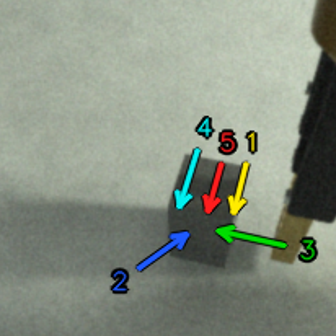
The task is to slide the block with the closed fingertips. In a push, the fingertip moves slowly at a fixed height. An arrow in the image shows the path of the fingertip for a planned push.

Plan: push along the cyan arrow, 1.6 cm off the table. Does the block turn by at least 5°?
Yes

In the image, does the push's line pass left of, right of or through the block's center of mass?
Left of it

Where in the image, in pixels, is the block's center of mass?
(205, 214)

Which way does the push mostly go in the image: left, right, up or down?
down

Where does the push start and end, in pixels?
From (197, 150) to (179, 206)
